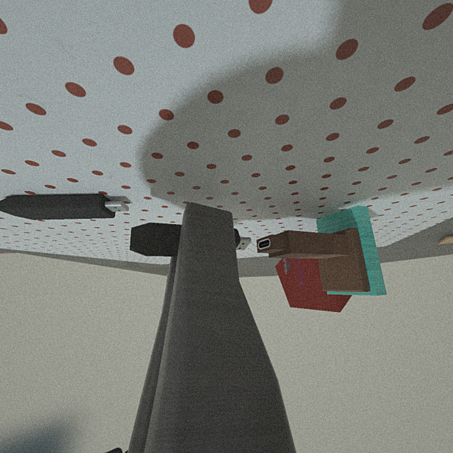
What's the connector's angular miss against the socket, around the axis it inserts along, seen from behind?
24 degrees counterclockwise
